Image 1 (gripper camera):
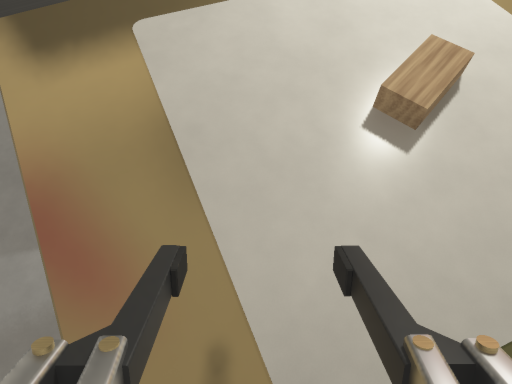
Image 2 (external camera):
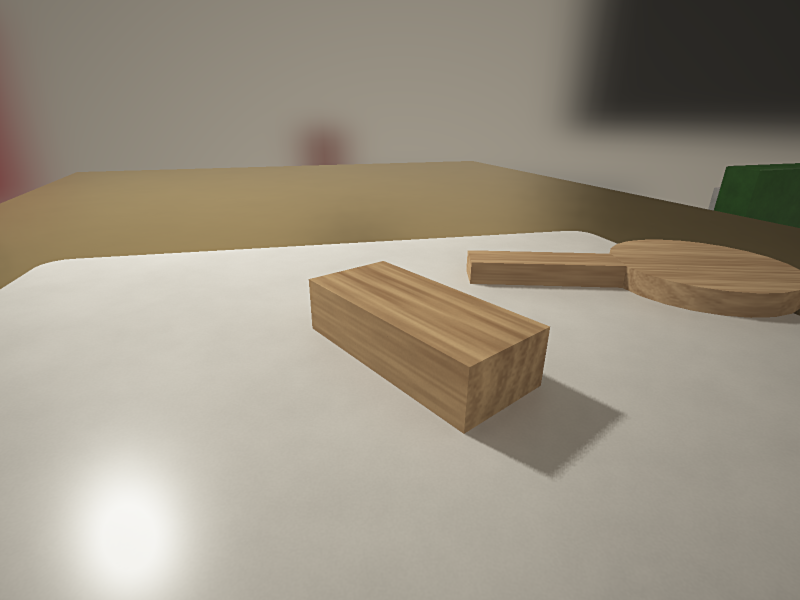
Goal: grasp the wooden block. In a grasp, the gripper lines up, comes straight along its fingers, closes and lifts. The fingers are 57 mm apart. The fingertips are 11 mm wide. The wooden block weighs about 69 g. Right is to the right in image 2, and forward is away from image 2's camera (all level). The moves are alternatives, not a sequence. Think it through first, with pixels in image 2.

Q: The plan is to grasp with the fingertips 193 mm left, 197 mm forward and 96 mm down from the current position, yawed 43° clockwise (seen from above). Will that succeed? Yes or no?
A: Open fingertips: (355, 343) and (455, 308)
Their height above the table: 12 mm
Way in: clear.
The fingers overlap it by 28 mm from their tips.
Width at the pads: 44 mm
Once gripped, the pads press on it head-on.
Weight: about 69 g
Center of mass: (414, 327)
The pads can hold that.
Answer: Yes

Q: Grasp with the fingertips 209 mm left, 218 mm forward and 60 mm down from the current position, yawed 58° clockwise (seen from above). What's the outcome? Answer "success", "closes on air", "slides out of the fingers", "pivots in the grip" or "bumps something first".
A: Open fingertips: (312, 238) and (431, 227)
Their height above the table: 48 mm
Way in: clear.
Between the pads: nothing. They close 23 mm to the side of it.
Answer: closes on air
